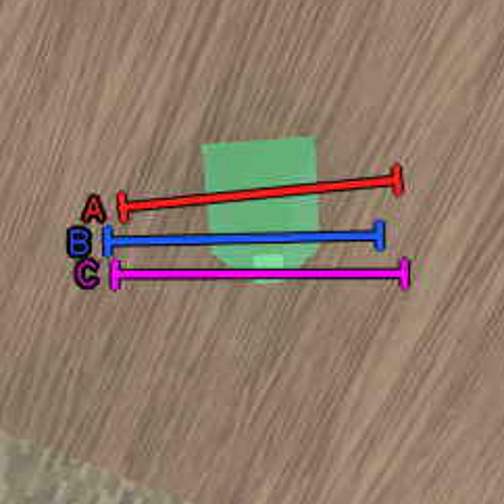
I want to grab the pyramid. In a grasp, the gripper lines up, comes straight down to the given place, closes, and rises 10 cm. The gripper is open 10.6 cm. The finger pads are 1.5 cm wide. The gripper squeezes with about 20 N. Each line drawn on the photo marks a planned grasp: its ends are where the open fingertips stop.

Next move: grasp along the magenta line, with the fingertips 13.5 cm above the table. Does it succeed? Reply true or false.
true
